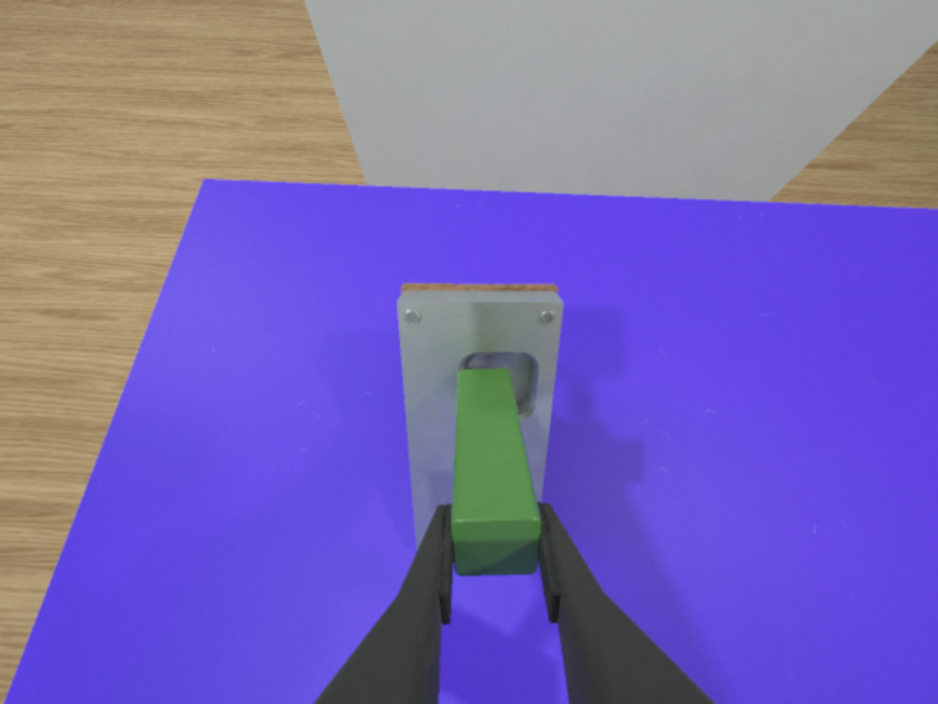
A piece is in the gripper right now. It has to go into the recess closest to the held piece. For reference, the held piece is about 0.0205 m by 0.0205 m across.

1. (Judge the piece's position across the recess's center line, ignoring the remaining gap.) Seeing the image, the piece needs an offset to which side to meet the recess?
The right
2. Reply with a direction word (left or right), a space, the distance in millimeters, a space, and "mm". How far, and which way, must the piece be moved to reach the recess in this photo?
right 5.8 mm
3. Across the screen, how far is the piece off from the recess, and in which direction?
5.8 mm to the left
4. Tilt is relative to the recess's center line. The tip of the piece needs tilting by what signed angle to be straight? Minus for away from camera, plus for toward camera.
-2°
